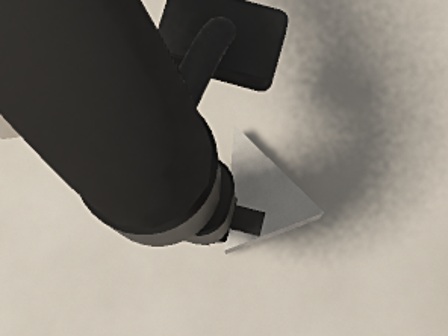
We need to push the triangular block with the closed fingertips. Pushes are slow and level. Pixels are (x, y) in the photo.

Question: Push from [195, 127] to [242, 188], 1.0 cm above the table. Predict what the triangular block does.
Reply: It slides, and turns clockwise by about 10° (seen from above).
